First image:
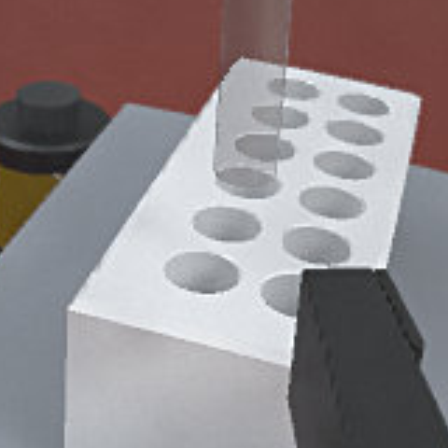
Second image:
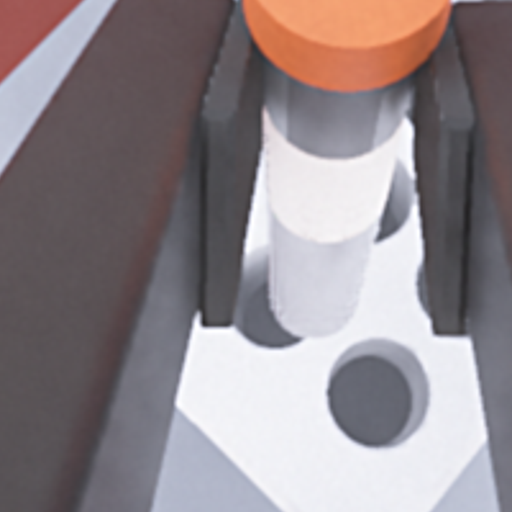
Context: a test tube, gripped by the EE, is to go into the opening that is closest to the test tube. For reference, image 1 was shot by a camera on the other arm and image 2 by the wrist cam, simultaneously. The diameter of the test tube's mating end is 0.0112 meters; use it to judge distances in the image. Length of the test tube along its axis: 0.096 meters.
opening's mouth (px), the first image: (202, 269)
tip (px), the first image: (244, 177)
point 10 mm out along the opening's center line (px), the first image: (207, 224)
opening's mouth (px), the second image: (276, 295)
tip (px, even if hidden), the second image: (314, 293)
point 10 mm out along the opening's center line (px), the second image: (273, 287)
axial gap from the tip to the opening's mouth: 19.8 mm
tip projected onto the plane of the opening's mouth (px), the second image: (315, 308)
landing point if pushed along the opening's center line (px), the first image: (232, 269)

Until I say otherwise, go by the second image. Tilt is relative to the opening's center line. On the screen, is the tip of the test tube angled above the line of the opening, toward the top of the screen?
No

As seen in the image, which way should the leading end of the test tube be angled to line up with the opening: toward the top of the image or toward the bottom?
top

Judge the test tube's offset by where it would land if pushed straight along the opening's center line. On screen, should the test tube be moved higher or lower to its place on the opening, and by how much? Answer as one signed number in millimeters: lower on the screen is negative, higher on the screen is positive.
+1.7 mm

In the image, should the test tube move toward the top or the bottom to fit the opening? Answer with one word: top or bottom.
top

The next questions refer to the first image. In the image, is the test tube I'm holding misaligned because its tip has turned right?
Yes
